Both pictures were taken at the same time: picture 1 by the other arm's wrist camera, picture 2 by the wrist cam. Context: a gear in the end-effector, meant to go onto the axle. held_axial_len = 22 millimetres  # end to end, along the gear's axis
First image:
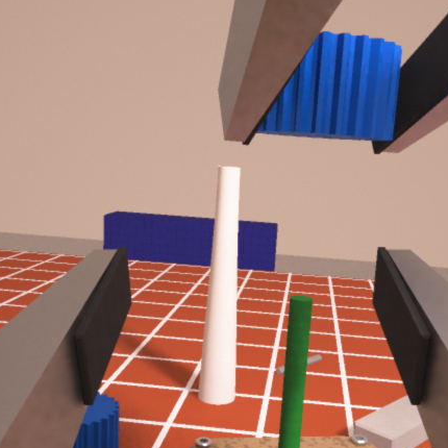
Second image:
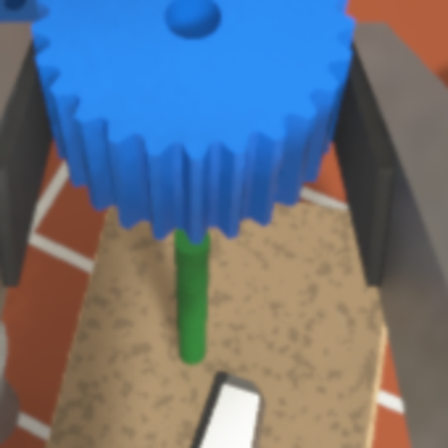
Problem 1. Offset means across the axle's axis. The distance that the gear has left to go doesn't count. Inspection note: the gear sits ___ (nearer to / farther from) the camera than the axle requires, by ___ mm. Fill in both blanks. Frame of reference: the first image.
Nearer to, 2 mm
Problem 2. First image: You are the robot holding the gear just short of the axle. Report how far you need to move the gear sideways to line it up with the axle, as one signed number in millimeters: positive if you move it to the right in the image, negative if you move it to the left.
-1 mm
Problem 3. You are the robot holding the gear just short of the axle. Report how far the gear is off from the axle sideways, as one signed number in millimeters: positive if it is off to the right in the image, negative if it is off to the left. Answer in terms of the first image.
+1 mm
